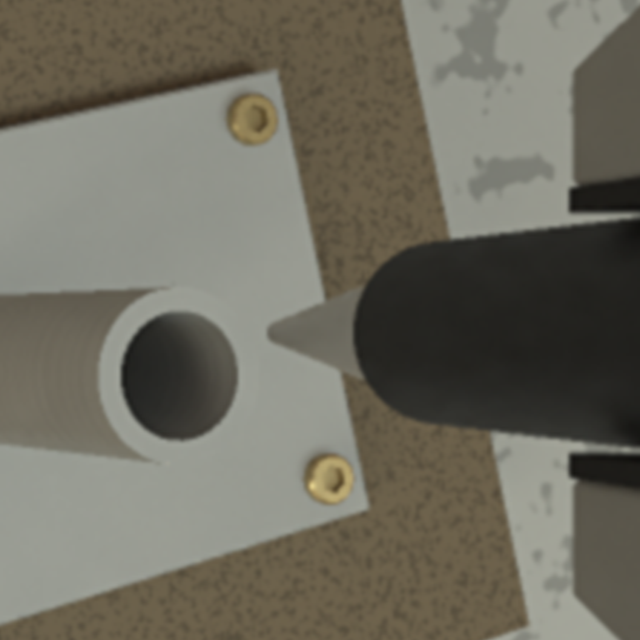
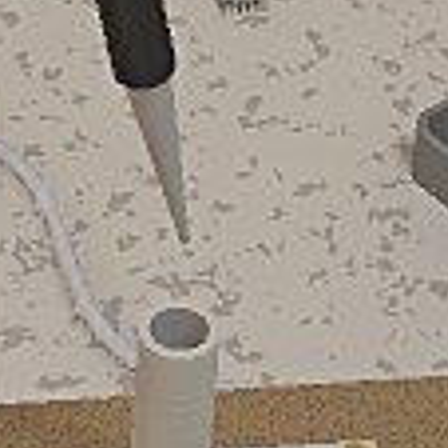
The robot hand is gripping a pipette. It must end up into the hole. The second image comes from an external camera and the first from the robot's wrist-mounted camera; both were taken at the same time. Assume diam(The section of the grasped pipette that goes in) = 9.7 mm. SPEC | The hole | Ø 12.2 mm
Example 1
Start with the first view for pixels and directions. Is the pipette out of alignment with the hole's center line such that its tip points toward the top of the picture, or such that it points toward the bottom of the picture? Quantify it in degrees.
0 degrees
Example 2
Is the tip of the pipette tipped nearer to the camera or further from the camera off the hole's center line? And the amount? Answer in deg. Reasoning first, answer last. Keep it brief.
Tip at (277, 332)
50 mm back along its center line: (474, 332)
If it were straight, that would be at (632, 332)
The difference has a component of 146.0 px nearer to the camera
At about 12.85 px/mm, that's 146.0 / 12.85 = 11.4 mm
Its tail end leans asin(11.4 / 50) = 13° that way, so its tip points further from the camera
Answer: Further, 13 degrees
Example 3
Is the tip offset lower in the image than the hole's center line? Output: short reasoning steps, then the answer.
Tip at (277, 332), hole at (179, 376)
Gap along the axis ≈ 20.1 mm
Pushed straight in, it lands at (176, 332)
Its miss has a component of 43.0 px toward the top of the picture
Scale that way ≈ 10.74 px/mm
Offset = 43.0 / 10.74 = 4.0 mm
Answer: No
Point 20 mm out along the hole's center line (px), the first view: (280, 379)
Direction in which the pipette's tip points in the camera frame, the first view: [-0.20, 0.00, 0.98]
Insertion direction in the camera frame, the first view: [-0.42, 0.00, 0.91]
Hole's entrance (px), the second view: (179, 328)
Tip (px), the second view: (184, 240)
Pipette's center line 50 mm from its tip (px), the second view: (138, 40)
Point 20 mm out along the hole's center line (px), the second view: (184, 254)
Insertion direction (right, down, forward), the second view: [-0.05, 0.81, 0.59]
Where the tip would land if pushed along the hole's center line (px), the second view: (179, 314)
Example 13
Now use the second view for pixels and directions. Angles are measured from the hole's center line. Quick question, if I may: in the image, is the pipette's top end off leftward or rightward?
It is off 13° leftward.
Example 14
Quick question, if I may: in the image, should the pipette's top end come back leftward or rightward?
It should come back 13° rightward.
